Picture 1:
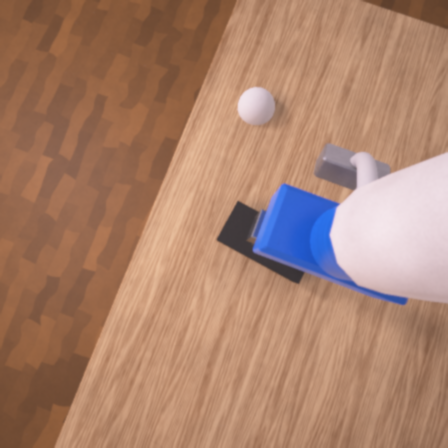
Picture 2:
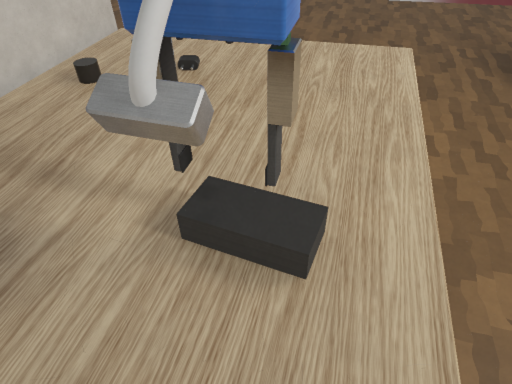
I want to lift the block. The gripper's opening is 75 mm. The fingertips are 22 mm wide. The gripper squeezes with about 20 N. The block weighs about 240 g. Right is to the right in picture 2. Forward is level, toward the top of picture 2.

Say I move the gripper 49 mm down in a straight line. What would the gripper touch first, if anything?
The block
